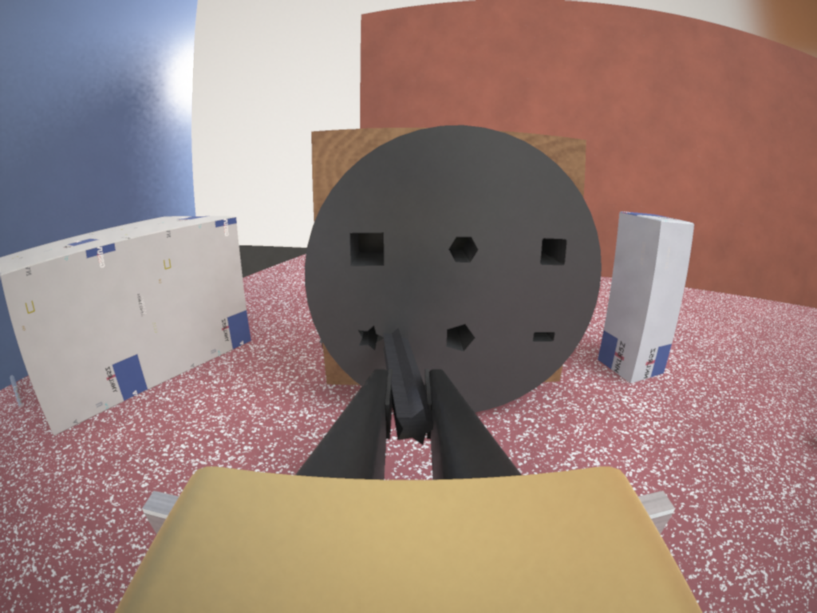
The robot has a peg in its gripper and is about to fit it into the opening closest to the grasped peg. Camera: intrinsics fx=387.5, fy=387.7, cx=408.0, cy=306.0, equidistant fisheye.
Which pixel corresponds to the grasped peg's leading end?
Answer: [394, 340]

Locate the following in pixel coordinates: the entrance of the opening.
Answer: [370, 338]

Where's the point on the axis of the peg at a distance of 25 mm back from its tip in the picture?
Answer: [399, 362]

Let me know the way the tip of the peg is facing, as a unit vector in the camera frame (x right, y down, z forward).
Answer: [-0.11, -0.23, 0.97]

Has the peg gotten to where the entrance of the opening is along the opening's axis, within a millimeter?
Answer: Yes

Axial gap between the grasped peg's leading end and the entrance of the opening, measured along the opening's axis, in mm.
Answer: 0.9 mm

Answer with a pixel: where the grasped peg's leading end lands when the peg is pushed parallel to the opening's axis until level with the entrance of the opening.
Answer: [394, 339]

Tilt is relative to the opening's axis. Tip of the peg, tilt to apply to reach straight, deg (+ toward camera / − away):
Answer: 7°

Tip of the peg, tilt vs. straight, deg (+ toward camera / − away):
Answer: -7°

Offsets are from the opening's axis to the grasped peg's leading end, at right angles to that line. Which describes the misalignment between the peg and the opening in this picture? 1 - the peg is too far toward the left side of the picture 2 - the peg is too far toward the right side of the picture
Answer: 2

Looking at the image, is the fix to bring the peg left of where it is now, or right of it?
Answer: The fix is to bring it left.

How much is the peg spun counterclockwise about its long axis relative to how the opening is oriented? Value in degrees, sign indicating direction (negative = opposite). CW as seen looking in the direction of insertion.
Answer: 0

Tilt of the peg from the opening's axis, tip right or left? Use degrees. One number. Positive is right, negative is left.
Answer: -5
